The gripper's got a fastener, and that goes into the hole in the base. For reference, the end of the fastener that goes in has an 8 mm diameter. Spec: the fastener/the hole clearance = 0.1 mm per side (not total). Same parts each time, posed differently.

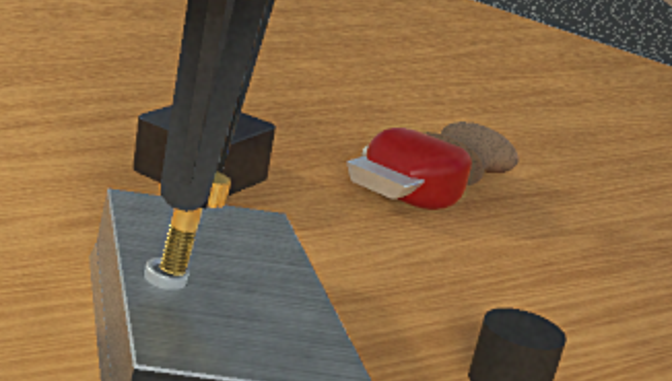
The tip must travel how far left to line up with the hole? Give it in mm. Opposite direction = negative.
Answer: 1.5
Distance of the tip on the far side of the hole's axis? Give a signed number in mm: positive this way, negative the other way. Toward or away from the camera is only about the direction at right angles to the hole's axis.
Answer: -4.0
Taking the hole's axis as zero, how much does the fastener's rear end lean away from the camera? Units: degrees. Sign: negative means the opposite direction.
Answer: 8
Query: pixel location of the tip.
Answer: x=172, y=269
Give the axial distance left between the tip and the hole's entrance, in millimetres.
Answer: 1.6

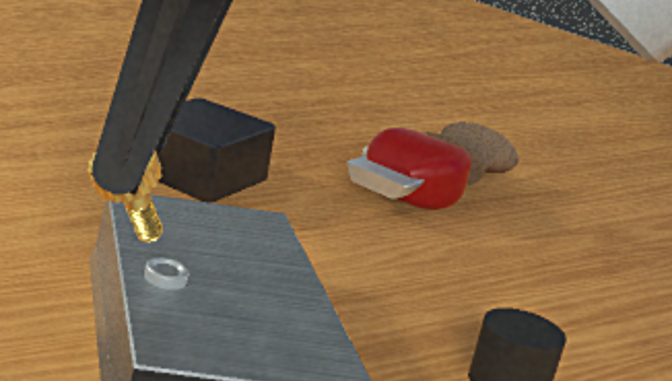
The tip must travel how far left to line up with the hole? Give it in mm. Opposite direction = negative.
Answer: -7.2
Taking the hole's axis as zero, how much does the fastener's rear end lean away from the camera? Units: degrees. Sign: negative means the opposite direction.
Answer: -25
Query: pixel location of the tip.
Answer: x=150, y=232
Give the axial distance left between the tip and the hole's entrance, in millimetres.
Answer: 10.5

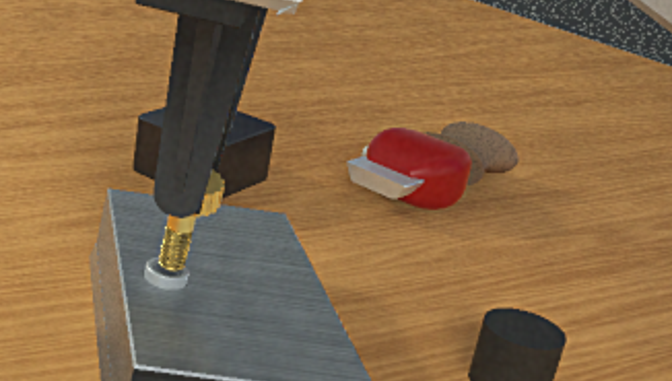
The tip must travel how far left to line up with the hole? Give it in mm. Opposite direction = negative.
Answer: 0.9
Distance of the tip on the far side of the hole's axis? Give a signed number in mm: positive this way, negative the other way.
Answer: 1.8
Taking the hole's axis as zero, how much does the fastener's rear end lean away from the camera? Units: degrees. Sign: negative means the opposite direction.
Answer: -7
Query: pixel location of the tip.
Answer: x=171, y=263
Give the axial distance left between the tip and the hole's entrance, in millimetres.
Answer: 0.6

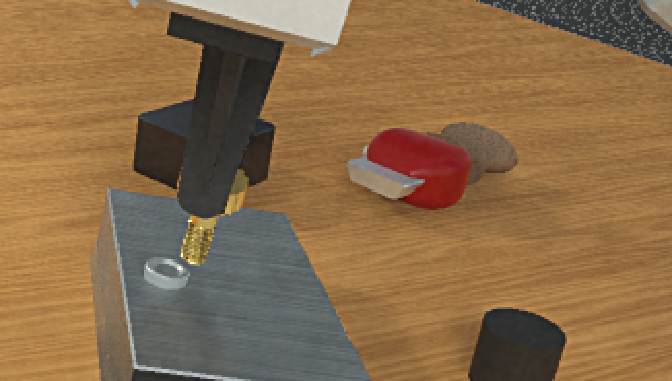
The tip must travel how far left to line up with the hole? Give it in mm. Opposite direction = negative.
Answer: 6.6
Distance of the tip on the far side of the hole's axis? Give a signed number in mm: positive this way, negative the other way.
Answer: 6.1
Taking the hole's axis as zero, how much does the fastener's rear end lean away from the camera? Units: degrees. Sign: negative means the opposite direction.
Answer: -12
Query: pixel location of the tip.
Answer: x=193, y=256
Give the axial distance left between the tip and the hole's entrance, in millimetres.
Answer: 2.6

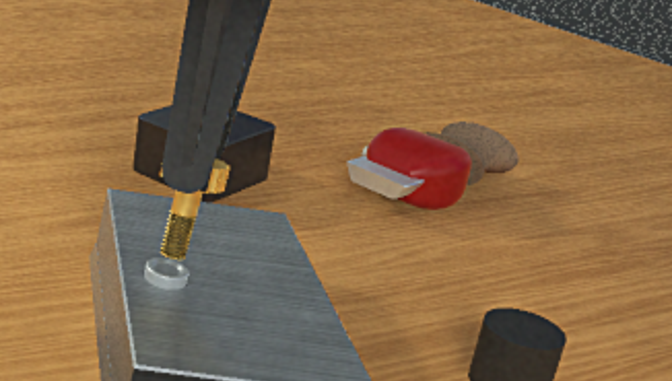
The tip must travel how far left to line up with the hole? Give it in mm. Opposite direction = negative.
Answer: 0.6
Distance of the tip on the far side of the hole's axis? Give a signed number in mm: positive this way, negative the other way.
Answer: 2.1
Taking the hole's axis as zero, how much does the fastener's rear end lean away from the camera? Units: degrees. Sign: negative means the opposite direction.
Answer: 10
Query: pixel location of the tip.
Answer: x=172, y=255
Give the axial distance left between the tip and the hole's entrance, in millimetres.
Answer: 3.2

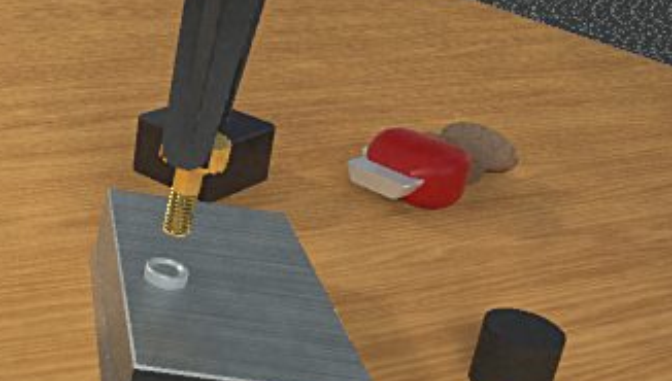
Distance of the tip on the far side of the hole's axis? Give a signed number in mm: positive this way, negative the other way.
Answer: 1.4
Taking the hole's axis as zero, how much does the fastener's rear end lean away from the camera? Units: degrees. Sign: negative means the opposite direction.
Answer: 0
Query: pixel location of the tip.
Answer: x=175, y=230
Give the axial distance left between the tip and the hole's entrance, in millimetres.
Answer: 11.6

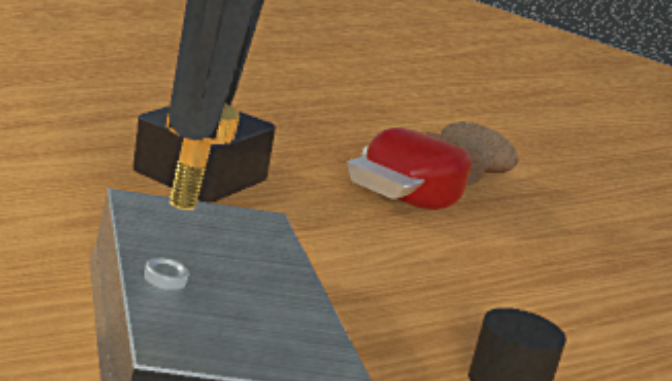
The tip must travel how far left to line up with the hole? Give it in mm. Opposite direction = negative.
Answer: 0.0
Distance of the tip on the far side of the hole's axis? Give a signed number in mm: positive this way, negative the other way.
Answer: 0.0
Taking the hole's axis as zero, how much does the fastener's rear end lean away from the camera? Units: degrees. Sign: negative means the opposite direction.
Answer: 0
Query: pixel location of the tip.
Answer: x=182, y=204
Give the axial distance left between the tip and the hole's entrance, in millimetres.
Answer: 21.1

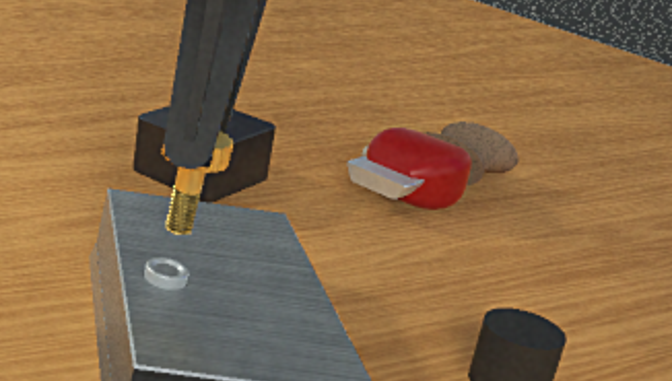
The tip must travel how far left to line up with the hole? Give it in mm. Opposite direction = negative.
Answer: 0.5
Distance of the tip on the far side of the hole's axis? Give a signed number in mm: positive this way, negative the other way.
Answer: 3.2
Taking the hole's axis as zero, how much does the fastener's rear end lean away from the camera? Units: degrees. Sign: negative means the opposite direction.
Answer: 0
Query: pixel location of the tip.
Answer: x=178, y=229
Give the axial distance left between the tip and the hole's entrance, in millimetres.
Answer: 11.5
